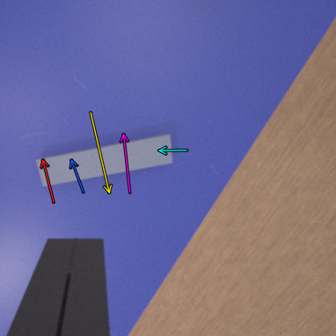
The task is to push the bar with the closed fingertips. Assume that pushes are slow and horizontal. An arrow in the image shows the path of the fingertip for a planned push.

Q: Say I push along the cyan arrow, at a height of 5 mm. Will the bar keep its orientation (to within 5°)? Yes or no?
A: Yes
